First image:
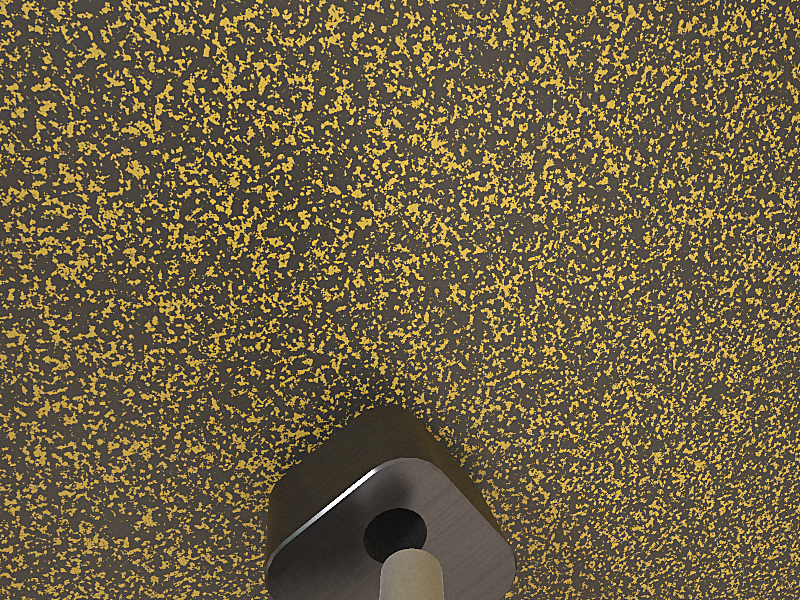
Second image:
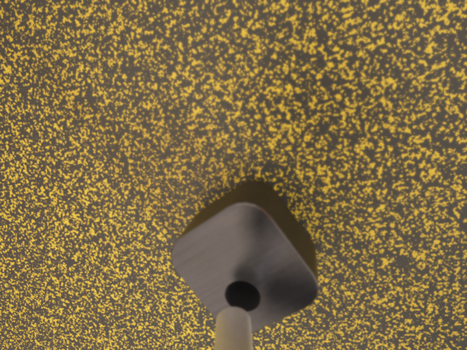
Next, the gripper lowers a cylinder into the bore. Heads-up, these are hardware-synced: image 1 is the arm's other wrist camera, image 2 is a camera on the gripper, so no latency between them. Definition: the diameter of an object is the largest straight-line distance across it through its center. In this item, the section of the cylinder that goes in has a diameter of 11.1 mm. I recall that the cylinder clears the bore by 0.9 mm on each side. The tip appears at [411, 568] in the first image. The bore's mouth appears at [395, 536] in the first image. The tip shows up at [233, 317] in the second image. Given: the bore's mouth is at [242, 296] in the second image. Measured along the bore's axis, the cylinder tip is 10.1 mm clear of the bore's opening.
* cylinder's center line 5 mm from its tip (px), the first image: [411, 588]
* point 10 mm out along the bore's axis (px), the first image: [405, 571]
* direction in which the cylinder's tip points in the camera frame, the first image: [0.00, -0.29, 0.96]
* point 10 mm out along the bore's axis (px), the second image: [237, 316]
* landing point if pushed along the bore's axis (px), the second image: [239, 297]
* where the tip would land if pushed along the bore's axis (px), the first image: [401, 532]

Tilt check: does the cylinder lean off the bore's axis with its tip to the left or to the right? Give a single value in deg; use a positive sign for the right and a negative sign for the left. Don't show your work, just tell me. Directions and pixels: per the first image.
12

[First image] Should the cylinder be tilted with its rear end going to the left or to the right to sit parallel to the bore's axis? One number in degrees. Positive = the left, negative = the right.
-12

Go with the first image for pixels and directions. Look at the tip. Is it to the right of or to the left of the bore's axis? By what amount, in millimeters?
1.3 mm right

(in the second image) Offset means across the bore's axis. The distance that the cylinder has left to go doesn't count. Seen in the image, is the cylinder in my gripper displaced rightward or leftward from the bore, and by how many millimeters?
Leftward, 1.0 mm

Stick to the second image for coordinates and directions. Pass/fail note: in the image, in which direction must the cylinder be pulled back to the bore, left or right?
Right
